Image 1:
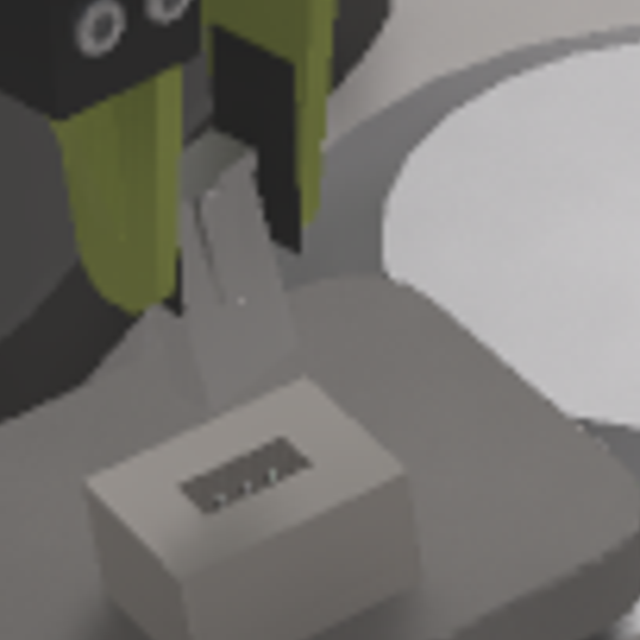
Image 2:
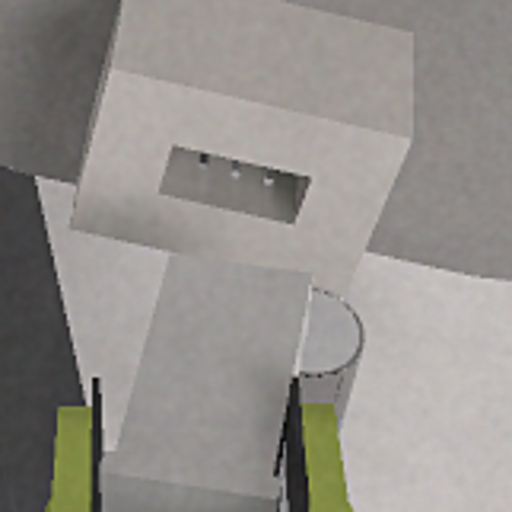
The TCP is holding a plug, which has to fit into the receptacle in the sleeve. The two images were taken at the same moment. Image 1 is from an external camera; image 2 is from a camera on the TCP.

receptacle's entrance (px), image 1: (244, 475)

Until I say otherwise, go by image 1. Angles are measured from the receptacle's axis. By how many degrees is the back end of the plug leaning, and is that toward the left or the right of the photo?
5°, toward the left.

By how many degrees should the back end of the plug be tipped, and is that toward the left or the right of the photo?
5°, toward the right.

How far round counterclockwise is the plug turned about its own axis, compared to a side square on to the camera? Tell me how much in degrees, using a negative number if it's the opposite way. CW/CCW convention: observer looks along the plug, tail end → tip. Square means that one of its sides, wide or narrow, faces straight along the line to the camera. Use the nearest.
33
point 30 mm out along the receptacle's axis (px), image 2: (204, 454)
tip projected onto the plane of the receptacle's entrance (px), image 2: (250, 185)

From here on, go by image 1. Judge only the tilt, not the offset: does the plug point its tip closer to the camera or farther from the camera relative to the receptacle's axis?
farther

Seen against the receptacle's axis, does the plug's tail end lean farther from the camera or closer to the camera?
closer
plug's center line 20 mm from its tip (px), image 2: (197, 468)
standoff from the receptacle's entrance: 12.0 mm
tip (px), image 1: (237, 371)
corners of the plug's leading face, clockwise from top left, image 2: (170, 250), (313, 270), (309, 316), (170, 296)

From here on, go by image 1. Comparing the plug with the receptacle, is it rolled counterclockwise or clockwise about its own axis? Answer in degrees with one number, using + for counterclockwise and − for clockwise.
13
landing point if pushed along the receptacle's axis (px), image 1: (253, 467)
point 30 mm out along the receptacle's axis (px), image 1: (202, 228)
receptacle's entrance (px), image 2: (234, 185)

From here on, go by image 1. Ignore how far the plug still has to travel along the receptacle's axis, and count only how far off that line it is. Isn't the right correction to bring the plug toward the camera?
Yes

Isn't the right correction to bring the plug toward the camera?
Yes
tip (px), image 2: (240, 283)
